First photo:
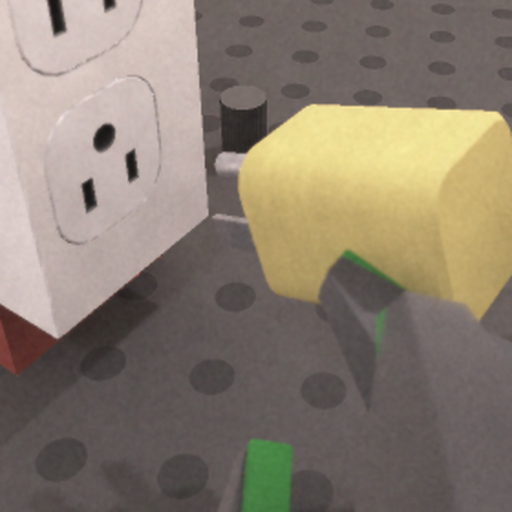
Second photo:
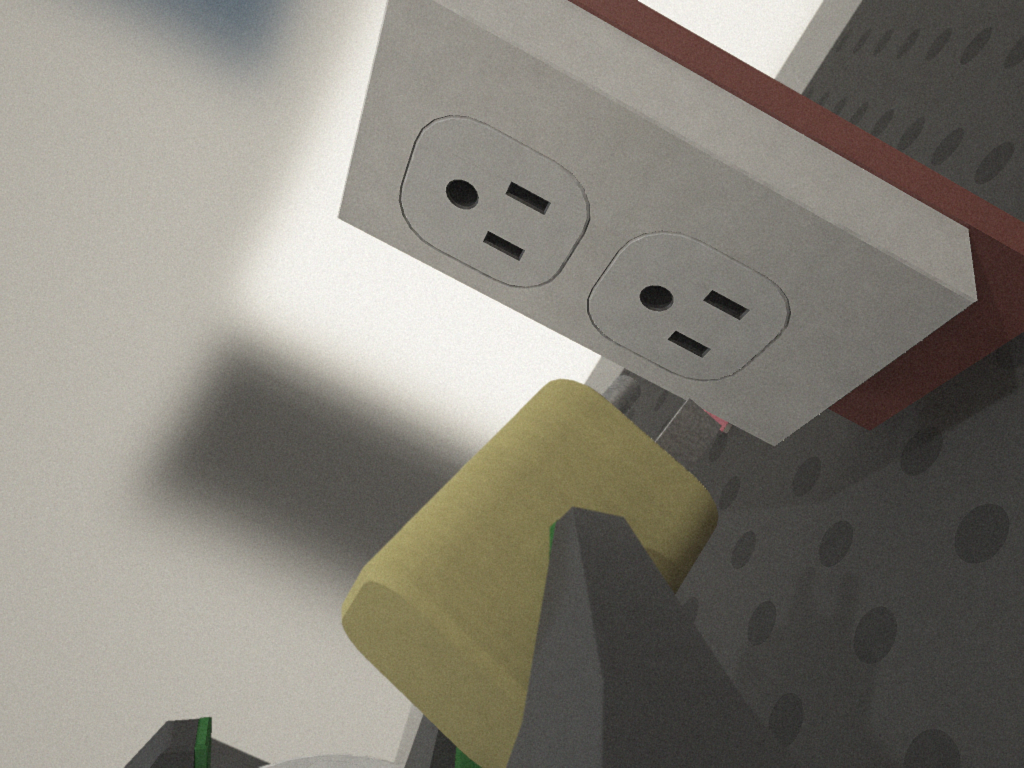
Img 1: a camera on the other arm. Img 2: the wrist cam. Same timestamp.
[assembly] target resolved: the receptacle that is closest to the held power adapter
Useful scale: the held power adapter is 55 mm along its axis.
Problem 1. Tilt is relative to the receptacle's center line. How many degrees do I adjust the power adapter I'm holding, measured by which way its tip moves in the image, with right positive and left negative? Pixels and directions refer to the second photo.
-17.5°
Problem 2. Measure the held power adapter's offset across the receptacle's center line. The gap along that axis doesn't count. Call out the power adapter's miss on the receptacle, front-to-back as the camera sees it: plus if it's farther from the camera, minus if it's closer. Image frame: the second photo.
-5.1 mm
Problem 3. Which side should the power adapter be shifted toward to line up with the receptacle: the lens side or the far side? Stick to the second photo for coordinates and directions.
the far side
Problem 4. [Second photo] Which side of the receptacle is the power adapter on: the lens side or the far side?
the lens side
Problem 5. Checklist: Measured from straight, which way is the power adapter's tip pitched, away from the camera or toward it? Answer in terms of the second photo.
The tip is pitched 5.8° away from the camera.
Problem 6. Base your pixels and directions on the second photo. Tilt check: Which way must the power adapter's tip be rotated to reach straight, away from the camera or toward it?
The tip must be rotated 5.8° toward the camera.
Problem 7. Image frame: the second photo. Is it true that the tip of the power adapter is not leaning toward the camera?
Yes
